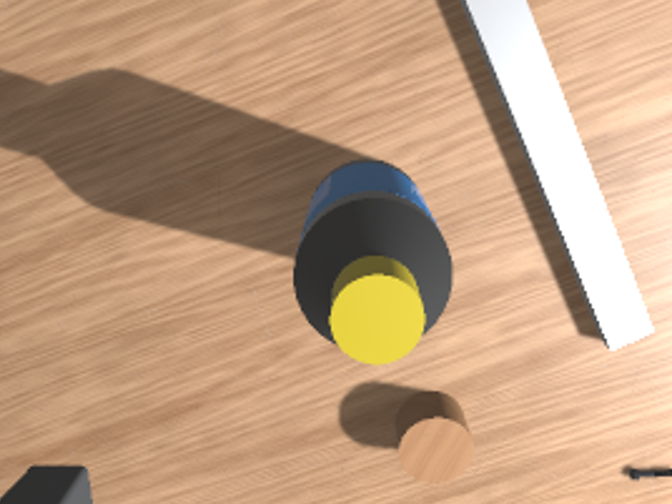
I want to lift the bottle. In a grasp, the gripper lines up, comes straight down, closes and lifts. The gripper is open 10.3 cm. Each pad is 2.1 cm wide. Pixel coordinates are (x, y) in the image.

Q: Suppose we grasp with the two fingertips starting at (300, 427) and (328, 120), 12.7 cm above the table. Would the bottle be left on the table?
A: Yes.
